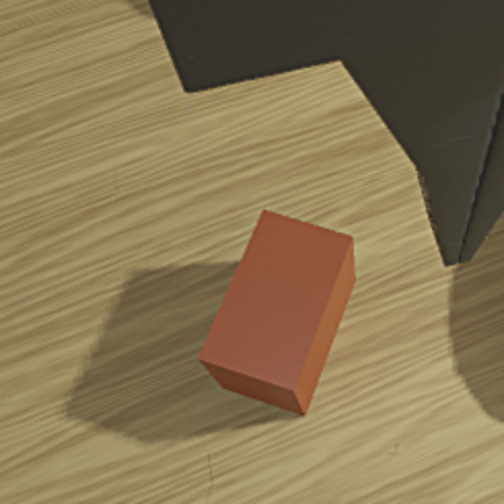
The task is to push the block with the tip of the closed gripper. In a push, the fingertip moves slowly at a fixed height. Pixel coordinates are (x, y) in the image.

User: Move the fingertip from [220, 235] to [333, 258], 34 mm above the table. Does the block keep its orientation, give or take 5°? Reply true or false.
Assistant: false
